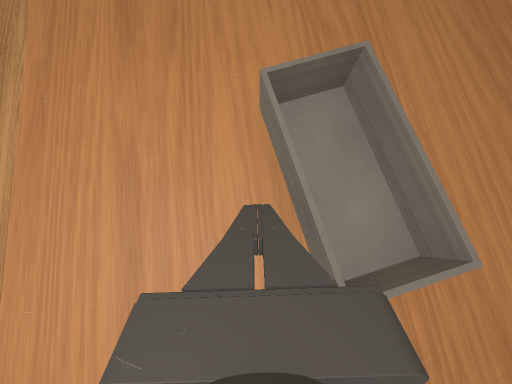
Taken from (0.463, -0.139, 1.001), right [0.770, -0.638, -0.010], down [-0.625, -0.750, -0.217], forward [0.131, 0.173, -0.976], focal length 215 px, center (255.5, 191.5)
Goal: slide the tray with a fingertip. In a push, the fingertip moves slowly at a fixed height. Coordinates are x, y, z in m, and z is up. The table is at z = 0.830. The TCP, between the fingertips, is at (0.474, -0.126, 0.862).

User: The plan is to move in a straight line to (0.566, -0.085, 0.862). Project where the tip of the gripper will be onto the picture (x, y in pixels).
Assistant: (318, 90)

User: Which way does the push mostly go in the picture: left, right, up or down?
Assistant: up

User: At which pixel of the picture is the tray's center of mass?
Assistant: (342, 170)

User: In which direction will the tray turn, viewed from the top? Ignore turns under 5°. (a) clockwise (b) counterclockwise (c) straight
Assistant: a
